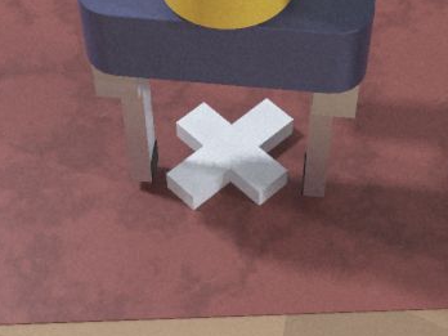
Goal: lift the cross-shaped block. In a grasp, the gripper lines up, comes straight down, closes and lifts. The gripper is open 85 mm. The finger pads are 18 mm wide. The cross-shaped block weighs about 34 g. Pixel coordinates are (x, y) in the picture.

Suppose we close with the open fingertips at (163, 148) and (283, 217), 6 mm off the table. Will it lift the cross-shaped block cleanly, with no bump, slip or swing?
Yes
